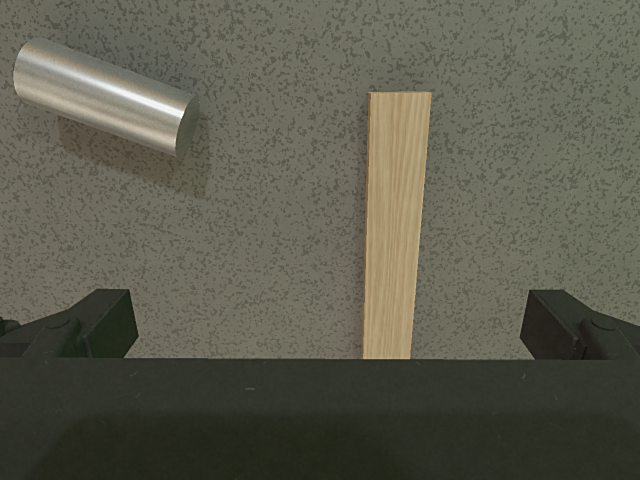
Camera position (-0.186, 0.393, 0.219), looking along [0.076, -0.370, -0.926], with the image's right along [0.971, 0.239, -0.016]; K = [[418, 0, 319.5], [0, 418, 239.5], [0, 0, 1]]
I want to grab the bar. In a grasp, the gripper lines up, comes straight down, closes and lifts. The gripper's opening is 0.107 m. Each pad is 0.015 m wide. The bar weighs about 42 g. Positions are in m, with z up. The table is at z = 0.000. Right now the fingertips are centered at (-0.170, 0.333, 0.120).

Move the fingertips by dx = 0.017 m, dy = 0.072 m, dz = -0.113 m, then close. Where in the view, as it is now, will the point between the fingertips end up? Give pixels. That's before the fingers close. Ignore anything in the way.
(401, 61)

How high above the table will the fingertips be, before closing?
0.007 m

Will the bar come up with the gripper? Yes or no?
No
